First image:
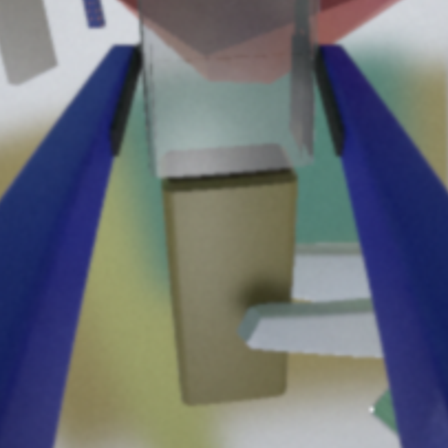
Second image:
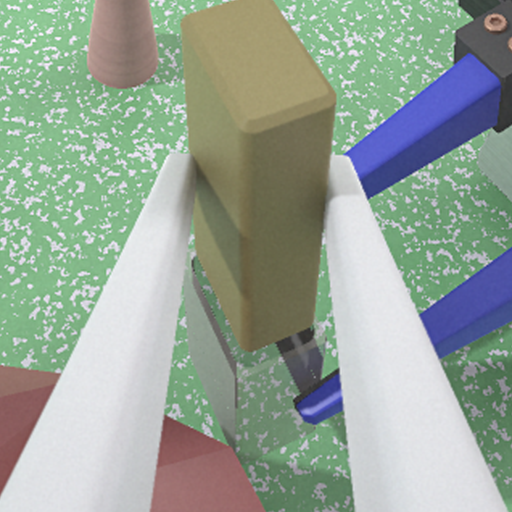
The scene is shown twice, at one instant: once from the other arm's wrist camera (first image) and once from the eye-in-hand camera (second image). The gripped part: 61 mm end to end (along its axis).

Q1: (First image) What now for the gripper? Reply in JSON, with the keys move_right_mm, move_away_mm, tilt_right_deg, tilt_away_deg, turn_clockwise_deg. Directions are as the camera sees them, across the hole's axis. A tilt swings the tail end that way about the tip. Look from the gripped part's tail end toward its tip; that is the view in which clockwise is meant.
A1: {"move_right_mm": 0.1, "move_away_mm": 0.4, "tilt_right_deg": 0, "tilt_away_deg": 0, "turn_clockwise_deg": 0}
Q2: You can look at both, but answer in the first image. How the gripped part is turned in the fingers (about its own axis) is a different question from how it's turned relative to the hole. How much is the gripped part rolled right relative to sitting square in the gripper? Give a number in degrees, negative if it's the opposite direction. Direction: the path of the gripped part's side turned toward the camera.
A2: -25
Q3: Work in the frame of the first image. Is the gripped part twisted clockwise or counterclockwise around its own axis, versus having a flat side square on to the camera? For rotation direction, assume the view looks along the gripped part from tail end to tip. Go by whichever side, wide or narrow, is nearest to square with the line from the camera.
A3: Clockwise
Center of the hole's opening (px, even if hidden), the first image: (226,147)
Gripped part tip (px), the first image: (226,162)
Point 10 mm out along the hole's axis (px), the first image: (227,194)
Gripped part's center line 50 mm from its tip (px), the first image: (230,353)
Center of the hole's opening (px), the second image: (251,295)
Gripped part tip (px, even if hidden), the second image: (253,286)
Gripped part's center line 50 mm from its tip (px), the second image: (255,103)
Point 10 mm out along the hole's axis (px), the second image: (251,266)
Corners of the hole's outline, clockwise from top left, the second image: (187,256), (261,227), (320,337), (240,372)
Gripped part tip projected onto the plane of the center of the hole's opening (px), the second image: (253,294)
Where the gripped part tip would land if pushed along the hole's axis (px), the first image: (226,148)
